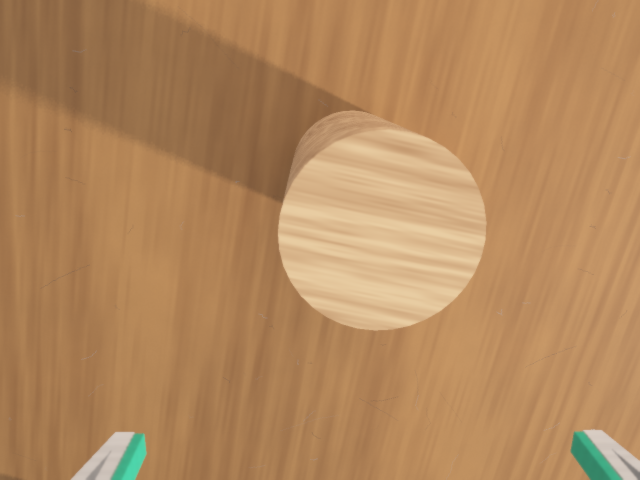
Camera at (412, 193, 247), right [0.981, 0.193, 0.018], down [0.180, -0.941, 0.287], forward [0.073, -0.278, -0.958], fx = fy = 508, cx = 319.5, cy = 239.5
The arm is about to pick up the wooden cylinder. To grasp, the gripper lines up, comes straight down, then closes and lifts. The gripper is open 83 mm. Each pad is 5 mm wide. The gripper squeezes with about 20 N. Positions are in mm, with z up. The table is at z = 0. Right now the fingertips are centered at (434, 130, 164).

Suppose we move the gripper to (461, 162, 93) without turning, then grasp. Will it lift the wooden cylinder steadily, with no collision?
No

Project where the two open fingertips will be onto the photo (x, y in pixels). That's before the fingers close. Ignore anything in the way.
(313, 220) and (576, 221)

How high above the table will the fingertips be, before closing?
93 mm

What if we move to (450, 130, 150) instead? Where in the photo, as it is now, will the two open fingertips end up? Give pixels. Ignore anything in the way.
(238, 411) and (607, 410)

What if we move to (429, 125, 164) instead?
(119, 459) and (540, 457)

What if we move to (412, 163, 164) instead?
(36, 264) and (514, 265)
